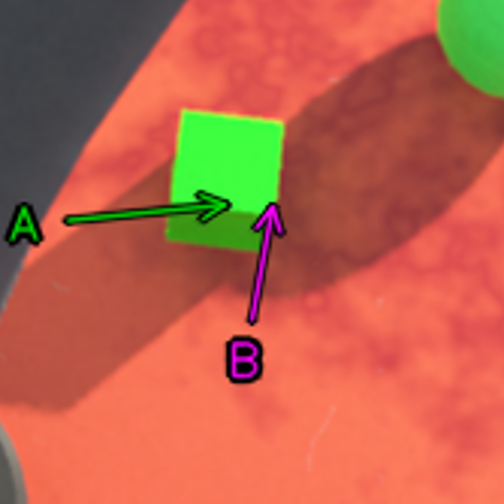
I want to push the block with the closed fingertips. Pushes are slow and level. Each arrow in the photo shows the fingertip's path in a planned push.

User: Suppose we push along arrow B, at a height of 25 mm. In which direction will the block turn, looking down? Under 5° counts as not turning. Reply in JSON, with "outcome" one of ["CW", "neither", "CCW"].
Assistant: {"outcome": "CCW"}

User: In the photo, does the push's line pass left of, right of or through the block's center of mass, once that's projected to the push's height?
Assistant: Right of it

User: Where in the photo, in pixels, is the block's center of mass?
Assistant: [223, 182]

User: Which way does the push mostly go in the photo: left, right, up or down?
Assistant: up

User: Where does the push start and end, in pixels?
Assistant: From [252, 320] to [272, 206]
